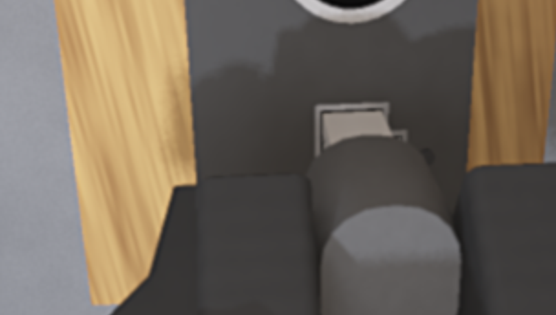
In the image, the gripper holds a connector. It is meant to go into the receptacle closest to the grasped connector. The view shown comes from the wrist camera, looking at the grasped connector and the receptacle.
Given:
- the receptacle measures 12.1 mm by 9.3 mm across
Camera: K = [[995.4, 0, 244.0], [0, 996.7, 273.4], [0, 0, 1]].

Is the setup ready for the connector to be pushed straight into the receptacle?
Yes. It's lined up and straight, so slide it straight in.
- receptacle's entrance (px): (351, 159)
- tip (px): (351, 160)
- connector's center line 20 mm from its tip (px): (372, 230)
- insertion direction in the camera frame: [-0.01, -0.44, 0.90]
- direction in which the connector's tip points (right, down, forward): [-0.01, -0.44, 0.90]
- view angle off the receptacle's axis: 21 degrees
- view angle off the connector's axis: 21 degrees
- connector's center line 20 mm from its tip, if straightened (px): (372, 230)
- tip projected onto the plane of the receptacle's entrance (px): (351, 159)
